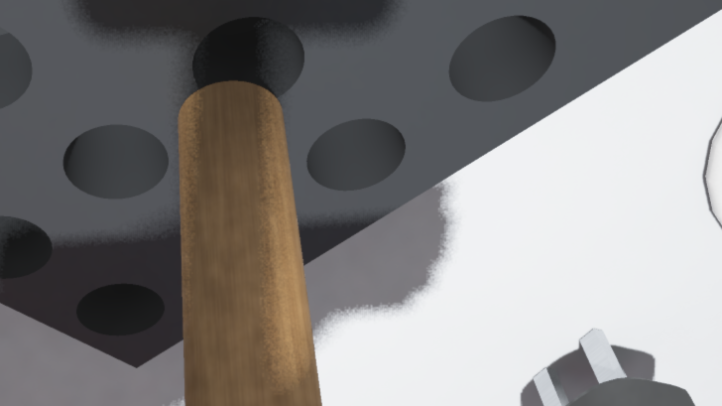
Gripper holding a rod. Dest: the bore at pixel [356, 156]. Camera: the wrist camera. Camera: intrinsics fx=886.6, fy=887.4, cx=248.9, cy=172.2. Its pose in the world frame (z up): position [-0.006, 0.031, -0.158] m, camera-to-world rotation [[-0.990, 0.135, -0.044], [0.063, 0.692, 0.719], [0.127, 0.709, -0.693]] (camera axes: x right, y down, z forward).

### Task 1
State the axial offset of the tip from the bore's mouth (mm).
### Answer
1

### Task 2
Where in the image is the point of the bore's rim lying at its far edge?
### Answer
(361, 188)

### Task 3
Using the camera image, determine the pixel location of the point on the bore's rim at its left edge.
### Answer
(307, 167)

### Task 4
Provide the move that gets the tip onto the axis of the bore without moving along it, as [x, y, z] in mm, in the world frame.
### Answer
[-22.7, 14.2, 0.0]

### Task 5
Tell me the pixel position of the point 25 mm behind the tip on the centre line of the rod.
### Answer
(239, 234)

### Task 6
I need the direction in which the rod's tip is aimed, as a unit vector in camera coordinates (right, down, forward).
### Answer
[-0.07, -0.75, 0.66]

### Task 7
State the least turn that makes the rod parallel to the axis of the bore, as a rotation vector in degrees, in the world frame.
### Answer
[3, -3, 0]

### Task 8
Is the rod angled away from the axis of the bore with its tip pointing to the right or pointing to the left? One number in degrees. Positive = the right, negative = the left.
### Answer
4

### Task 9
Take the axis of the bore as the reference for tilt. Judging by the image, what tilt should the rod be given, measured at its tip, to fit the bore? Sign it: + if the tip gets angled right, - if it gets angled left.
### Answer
-4°

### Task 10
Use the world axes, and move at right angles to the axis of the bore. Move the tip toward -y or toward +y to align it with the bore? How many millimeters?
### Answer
14 mm +y

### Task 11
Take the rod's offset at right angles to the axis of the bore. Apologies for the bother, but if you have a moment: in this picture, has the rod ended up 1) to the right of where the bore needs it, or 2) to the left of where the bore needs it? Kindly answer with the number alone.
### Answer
2

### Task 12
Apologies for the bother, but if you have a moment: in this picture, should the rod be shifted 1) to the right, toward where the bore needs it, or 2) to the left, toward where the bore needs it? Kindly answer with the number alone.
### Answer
1

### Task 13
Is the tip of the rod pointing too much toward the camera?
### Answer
Yes

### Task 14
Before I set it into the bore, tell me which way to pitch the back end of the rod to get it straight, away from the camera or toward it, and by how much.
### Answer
Toward the camera by 2°

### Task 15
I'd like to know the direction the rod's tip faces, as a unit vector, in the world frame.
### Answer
[-0.06, -0.05, -1.00]

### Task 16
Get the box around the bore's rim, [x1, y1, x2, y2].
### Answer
[306, 118, 405, 190]

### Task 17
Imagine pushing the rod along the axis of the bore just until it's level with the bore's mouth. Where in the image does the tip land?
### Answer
(230, 116)

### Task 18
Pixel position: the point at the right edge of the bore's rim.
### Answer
(405, 144)

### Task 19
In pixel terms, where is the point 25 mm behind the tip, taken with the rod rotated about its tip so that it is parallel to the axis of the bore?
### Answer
(248, 227)

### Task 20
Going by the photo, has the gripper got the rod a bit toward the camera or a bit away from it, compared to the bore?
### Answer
A bit toward the camera, 17 mm.
